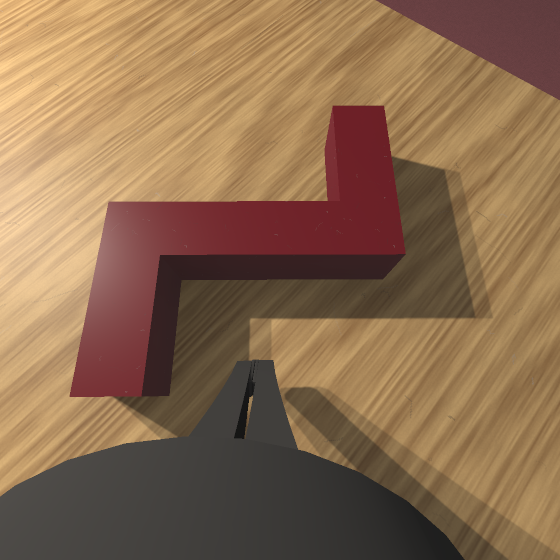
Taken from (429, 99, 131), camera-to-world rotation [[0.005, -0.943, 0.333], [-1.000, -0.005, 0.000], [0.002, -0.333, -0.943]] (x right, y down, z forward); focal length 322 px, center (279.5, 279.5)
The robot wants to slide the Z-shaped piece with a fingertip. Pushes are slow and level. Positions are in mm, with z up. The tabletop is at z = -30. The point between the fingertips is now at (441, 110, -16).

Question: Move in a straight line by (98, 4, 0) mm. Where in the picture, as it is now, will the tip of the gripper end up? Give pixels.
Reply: (254, 179)

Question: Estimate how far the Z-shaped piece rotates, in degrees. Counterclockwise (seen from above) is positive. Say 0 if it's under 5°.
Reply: 0
